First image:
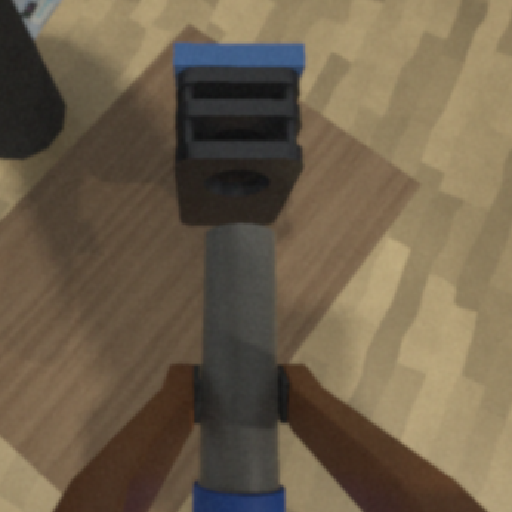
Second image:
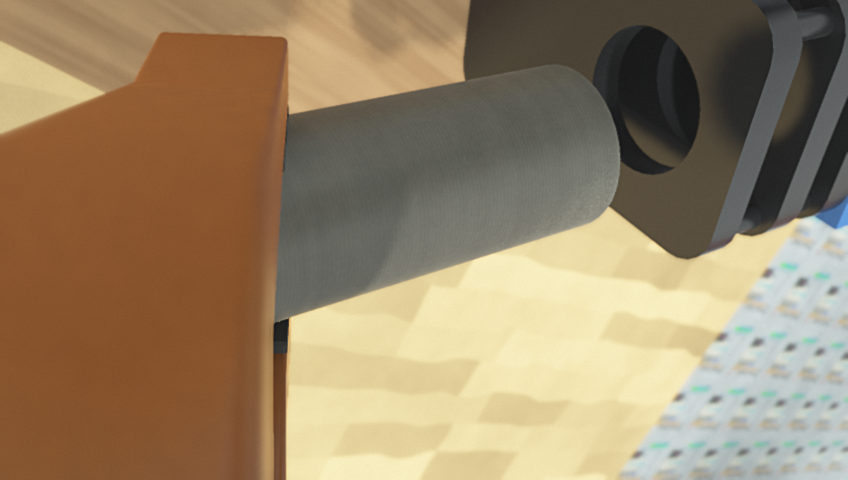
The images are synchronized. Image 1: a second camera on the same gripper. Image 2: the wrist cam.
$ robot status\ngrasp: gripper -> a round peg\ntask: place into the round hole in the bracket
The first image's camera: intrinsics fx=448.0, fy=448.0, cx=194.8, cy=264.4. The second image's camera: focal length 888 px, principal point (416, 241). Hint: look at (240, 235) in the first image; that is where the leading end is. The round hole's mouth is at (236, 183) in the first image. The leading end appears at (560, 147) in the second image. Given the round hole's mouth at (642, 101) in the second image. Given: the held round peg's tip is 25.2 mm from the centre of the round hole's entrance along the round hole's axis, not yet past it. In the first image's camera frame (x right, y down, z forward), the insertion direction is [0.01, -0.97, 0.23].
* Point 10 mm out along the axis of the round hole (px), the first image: (237, 206)
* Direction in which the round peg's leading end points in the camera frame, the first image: [0.03, -0.97, 0.26]
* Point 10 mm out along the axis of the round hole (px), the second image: (601, 110)
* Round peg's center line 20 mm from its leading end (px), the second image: (465, 171)
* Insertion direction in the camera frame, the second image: [0.86, -0.25, 0.45]
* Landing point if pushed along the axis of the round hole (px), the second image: (668, 119)
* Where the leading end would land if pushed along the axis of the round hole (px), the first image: (239, 176)
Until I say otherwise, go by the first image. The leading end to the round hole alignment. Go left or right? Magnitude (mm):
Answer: 1.0 mm left
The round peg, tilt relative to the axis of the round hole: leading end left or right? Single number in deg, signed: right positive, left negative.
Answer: 1
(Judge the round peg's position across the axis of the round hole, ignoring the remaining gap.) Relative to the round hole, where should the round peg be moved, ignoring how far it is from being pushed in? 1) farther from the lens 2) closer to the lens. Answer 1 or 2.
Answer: 1
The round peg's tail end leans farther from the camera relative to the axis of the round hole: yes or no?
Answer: No
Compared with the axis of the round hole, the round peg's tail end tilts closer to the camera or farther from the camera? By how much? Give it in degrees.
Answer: 2° closer
